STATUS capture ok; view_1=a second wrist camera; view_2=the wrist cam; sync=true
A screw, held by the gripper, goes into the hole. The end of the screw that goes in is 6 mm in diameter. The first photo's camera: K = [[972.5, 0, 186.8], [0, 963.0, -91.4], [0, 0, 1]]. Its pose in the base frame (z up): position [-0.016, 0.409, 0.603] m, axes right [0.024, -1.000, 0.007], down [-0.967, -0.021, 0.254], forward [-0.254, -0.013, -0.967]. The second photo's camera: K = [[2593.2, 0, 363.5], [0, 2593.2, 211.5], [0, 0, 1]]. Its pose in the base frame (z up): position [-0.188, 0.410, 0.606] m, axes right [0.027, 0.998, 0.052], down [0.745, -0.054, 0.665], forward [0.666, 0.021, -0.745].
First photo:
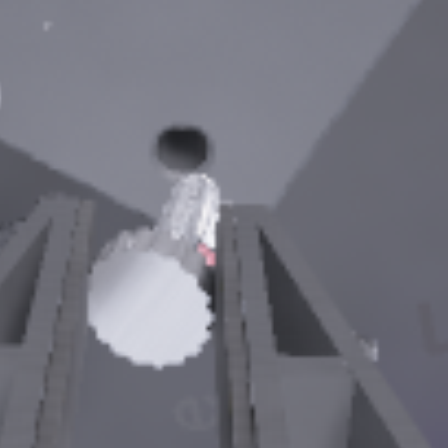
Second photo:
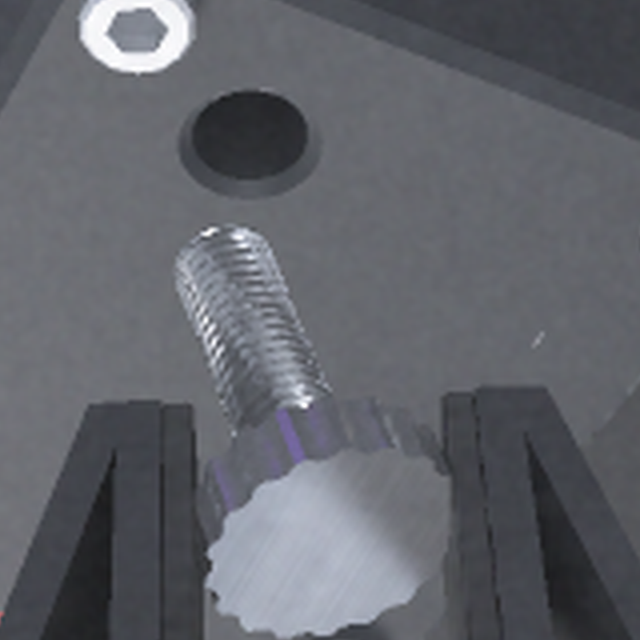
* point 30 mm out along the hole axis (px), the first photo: (182, 288)
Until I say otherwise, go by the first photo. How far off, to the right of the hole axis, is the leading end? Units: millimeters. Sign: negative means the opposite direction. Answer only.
2.0
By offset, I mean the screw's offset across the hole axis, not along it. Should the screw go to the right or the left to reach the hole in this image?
The left
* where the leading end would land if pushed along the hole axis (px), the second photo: (218, 146)
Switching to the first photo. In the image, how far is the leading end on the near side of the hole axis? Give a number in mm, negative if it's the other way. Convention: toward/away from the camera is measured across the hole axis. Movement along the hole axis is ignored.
-0.1
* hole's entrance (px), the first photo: (182, 152)
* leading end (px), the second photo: (220, 260)
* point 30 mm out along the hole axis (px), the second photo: (261, 503)
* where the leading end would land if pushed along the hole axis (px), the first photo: (196, 152)
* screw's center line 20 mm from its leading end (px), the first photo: (155, 287)
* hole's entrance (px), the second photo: (250, 144)
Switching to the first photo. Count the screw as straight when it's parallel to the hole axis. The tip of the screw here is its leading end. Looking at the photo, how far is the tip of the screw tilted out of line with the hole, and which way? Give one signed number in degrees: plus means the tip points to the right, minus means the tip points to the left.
14.5°
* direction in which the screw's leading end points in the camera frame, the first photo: [0.24, -0.24, 0.94]
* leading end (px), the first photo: (197, 193)
